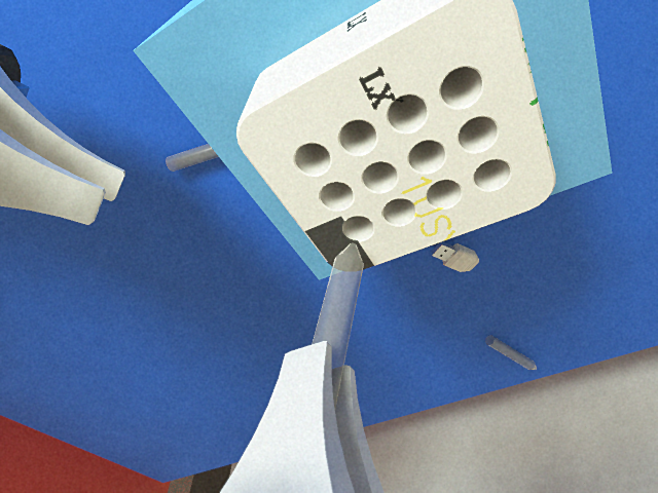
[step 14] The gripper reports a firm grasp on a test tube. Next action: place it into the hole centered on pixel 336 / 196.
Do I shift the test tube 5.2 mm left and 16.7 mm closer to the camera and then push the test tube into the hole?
Not yet. Tilt the test tube's tail end 9.6 degrees right and 2.0 degrees closer to the camera, pivoting on its leading end. Then make that move, and slide it straight in.

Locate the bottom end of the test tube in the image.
(353, 245)

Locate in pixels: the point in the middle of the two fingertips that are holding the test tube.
(320, 360)

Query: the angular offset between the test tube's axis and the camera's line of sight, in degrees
44.3 degrees

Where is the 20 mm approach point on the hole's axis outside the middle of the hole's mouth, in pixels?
(335, 239)

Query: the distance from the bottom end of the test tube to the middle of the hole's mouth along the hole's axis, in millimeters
3.6 mm

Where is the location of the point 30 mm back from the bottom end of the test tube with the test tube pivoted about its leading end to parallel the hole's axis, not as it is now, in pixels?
(354, 319)
